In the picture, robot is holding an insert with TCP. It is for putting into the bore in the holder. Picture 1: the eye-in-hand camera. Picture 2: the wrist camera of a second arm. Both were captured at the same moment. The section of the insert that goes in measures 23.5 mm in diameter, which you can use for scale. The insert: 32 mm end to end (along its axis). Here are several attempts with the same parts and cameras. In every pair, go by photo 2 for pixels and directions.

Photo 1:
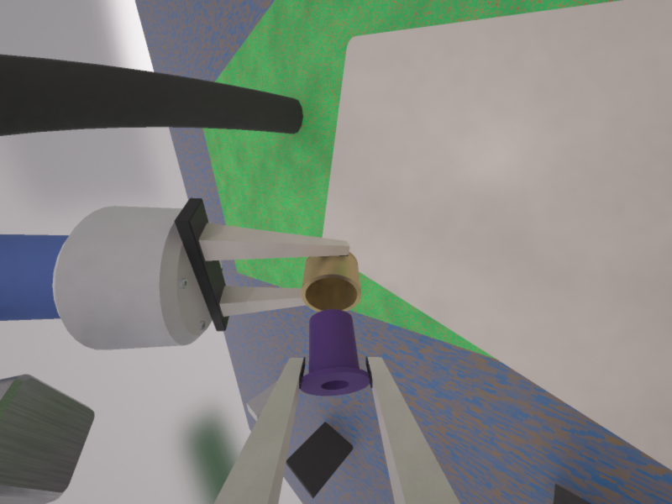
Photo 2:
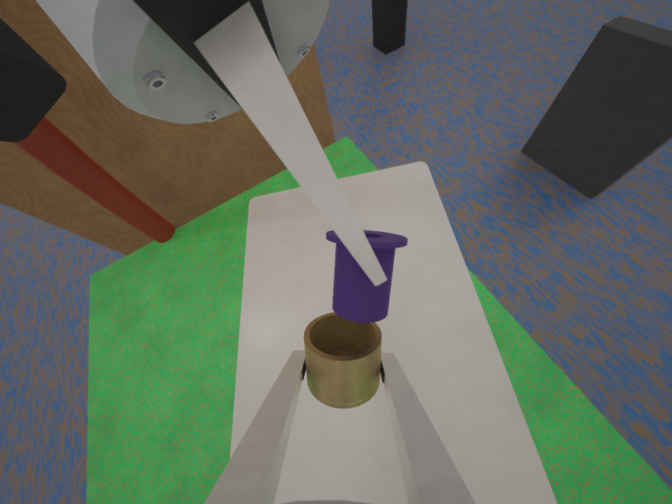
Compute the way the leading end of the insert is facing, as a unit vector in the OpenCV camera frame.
[-0.06, 0.97, 0.22]
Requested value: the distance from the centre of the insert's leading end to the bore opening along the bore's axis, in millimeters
11.4 mm

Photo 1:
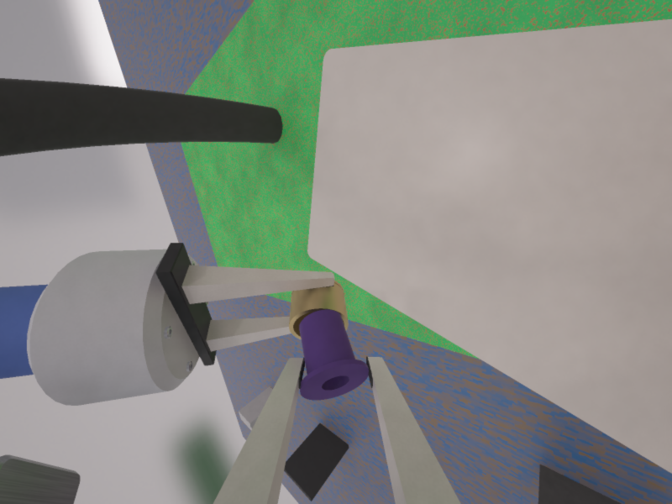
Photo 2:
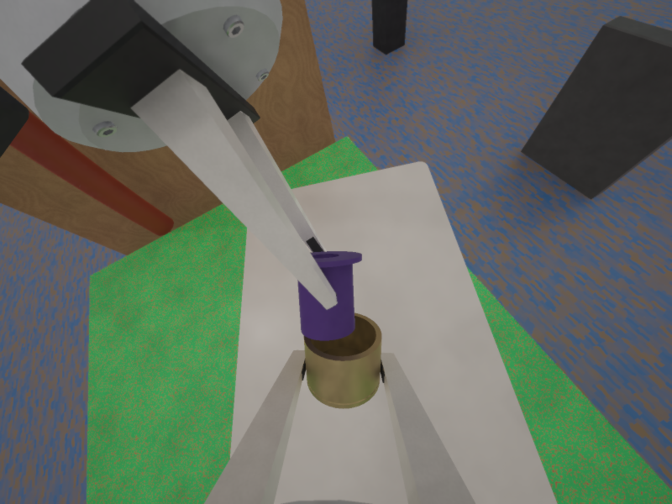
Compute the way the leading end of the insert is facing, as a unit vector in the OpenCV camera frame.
[0.05, 0.99, 0.12]
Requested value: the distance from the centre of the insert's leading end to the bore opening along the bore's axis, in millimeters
2.3 mm

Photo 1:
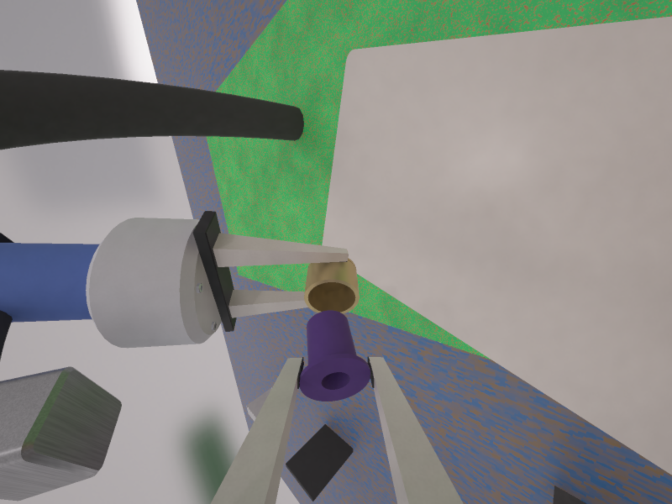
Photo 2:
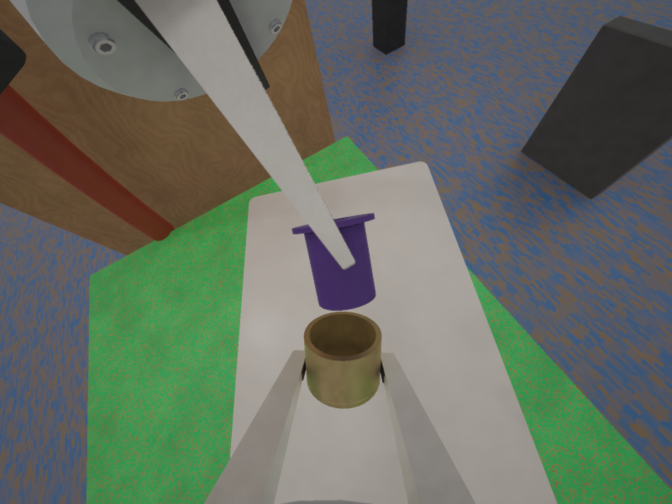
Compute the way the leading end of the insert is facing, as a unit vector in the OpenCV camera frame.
[0.18, 0.97, 0.17]
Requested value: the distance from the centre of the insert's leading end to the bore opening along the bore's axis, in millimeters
18.0 mm

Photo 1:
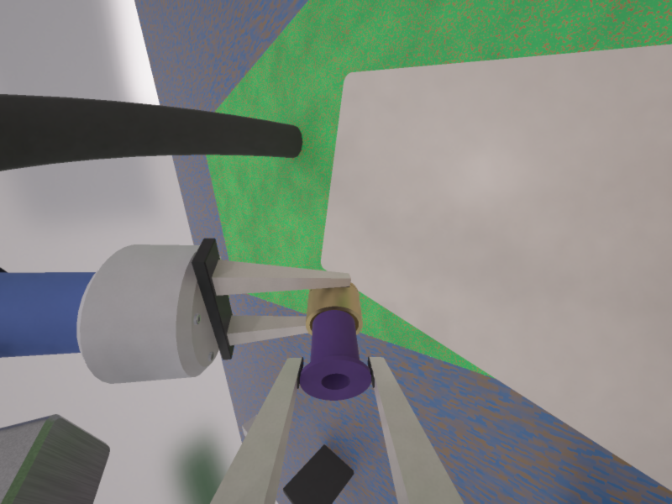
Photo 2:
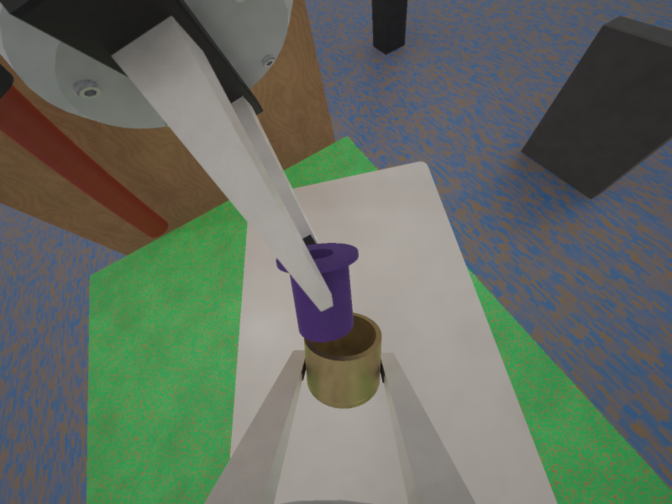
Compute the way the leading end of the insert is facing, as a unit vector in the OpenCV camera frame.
[0.10, 0.95, 0.29]
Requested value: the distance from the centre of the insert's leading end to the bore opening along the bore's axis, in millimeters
5.0 mm

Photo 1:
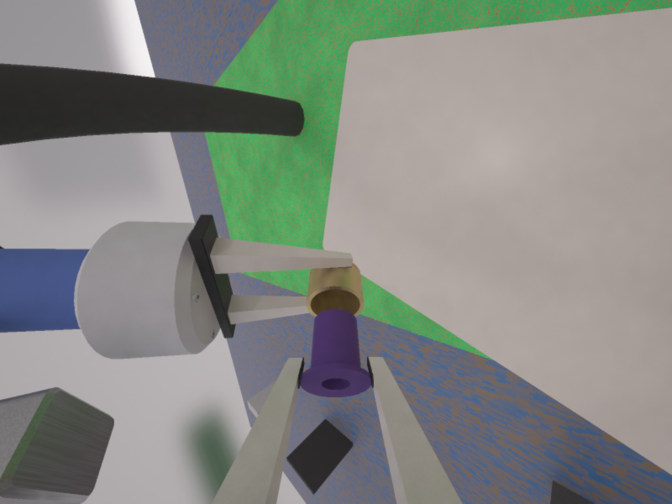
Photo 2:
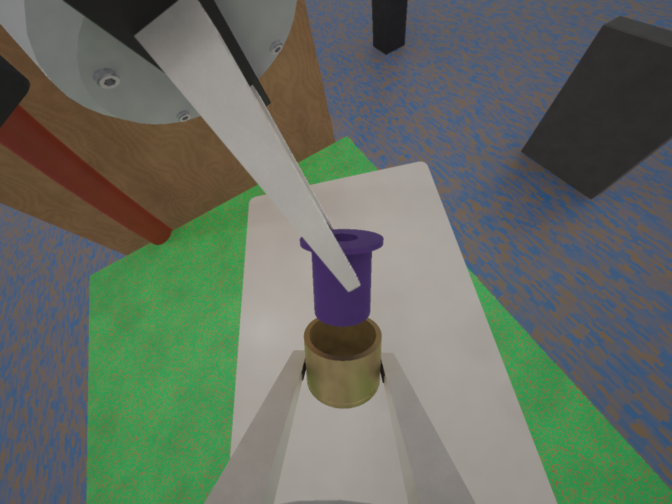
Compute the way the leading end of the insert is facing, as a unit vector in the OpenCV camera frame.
[0.02, 0.96, 0.30]
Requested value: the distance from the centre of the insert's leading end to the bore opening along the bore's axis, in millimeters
11.2 mm
